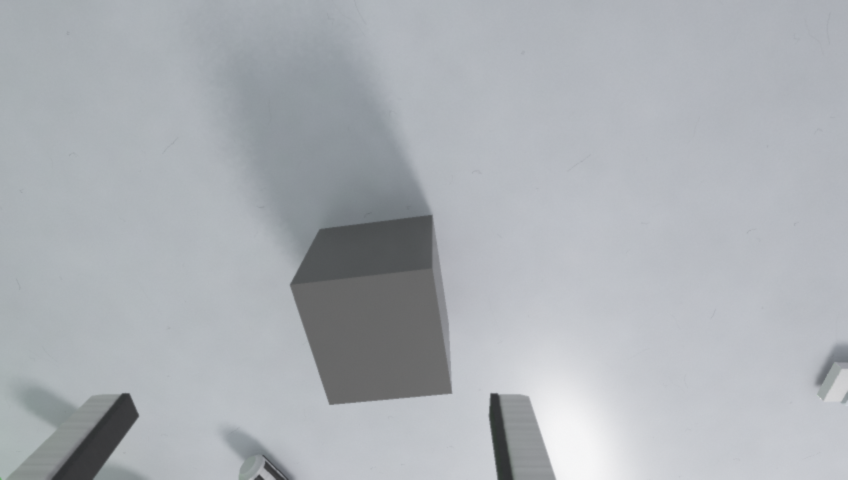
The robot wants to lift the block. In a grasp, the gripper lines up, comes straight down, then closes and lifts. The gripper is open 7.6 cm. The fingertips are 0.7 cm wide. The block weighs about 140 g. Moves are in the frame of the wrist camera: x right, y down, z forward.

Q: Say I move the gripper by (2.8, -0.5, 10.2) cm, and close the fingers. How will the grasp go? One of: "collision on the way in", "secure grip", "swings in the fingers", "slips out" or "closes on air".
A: collision on the way in
